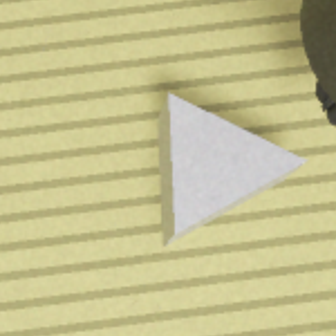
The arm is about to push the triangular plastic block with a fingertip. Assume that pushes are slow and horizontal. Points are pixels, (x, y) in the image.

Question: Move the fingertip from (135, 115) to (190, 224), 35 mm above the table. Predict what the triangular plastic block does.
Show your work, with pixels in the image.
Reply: In the image, it goes mostly down.
The center of mass is at (208, 172). Projected to the push's height, it's at (215, 164).
The push's line passes left of the center of mass.
Pushing down, left of the center of mass, turns it counterclockwise.
Answer: It slides, and turns counterclockwise by about 20° (seen from above).
